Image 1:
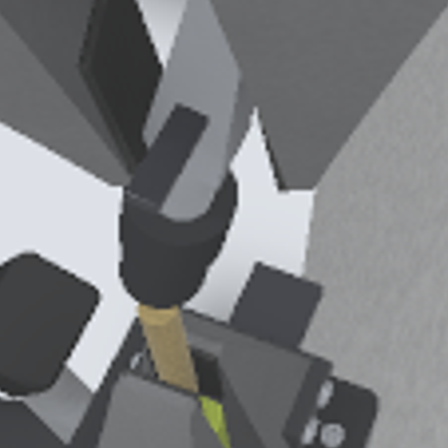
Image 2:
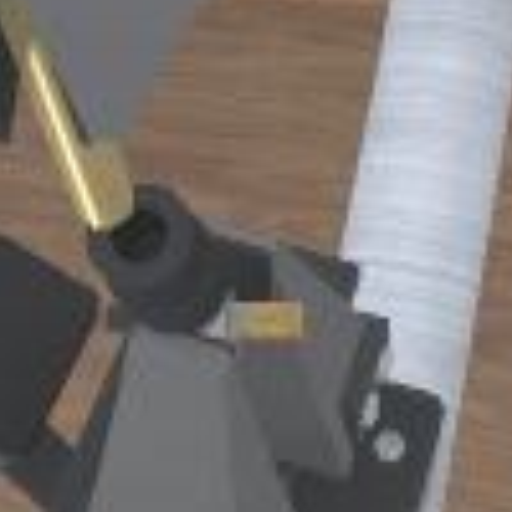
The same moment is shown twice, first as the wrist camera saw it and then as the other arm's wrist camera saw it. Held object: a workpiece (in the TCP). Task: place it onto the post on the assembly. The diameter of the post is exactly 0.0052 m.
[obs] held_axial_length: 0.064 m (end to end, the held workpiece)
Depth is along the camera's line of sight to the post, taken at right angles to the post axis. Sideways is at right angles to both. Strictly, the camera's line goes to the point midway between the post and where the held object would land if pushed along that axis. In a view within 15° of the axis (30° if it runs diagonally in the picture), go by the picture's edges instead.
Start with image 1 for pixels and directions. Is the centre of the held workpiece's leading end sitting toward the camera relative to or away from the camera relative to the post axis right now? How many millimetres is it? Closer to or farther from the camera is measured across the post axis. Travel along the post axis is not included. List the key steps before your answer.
Leading end at (163, 269), post at (157, 306)
Gap along the axis ≈ 9.5 mm
Pushed straight on, it lands at (170, 297)
Its miss has a component of 5.5 px away from the camera
Scale that way ≈ 7.02 px/mm
Offset = 5.5 / 7.02 = 0.8 mm
Answer: away, 0.8 mm
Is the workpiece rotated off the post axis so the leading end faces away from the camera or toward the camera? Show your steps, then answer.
Leading end at (163, 269)
50 mm back along its center line: (213, 65)
If it were straight, that would be at (106, 43)
The difference has a component of 39.5 px toward the camera
At about 9.54 px/mm, that's 39.5 / 9.54 = 4.1 mm
Its tail end leans asin(4.1 / 50) = 5° that way, so its leading end points away from the camera
Answer: away
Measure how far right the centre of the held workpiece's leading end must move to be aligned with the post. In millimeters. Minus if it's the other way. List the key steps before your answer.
Leading end at (163, 269), post at (157, 306)
Gap along the axis ≈ 9.5 mm
Pushed straight on, it lands at (170, 297)
Its miss has a component of 14.6 px right
Scale that way ≈ 7.91 px/mm
Offset = 14.6 / 7.91 = 1.8 mm
Answer: -1.8
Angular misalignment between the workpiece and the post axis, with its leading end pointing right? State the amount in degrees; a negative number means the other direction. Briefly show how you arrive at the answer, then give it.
Leading end at (163, 269)
50 mm back along its center line: (213, 65)
If it were straight, that would be at (106, 43)
The difference has a component of 96.8 px right
At about 11.84 px/mm, that's 96.8 / 11.84 = 8.2 mm
Its tail end leans asin(8.2 / 50) = 9° that way, so its leading end points left
Answer: -9
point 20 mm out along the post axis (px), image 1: (140, 244)
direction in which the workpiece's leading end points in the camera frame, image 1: [-0.32, 0.49, 0.81]
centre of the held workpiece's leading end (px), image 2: (139, 234)
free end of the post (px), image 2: (105, 202)
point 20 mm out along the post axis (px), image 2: (135, 283)
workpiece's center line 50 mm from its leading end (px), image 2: (210, 323)
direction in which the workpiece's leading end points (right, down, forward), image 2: [-0.04, -0.36, -0.93]
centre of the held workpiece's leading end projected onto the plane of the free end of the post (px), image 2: (125, 193)
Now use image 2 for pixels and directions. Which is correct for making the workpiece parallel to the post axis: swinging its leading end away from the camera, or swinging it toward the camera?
away
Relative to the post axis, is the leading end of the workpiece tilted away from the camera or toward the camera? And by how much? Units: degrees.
toward, 9°
